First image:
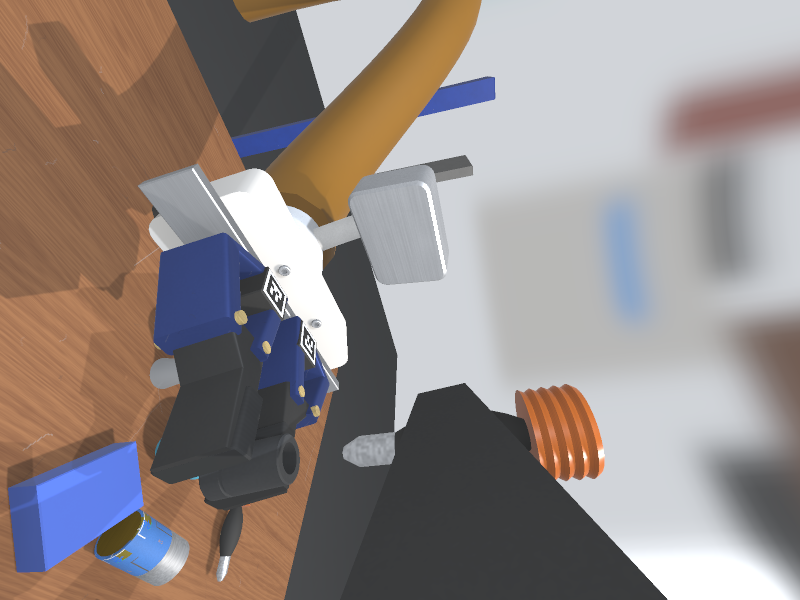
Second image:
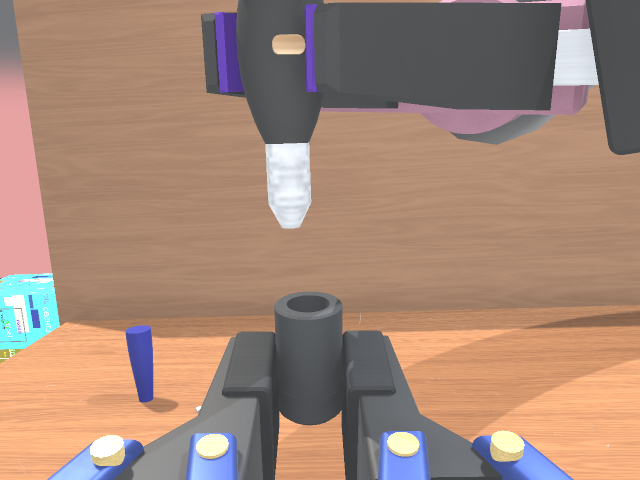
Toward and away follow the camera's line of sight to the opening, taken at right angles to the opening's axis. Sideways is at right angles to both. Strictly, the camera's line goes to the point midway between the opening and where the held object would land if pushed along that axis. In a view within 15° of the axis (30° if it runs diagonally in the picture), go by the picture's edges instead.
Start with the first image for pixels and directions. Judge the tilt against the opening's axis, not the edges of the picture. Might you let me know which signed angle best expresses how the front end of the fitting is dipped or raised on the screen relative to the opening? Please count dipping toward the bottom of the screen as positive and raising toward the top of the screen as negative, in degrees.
-6°

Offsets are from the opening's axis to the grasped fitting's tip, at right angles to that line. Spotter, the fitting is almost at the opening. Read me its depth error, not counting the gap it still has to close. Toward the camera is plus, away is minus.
-2.4 mm

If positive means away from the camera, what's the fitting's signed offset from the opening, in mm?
+2.4 mm

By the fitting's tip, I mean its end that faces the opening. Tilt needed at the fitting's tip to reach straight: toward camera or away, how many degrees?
Toward, 2°

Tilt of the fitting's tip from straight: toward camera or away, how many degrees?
Away, 2°

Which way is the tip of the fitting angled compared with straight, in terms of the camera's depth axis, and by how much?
Away from the camera, 2°

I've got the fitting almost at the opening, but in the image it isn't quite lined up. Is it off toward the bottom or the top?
bottom

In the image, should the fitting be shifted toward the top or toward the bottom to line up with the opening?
Toward the top

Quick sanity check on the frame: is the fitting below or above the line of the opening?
Below
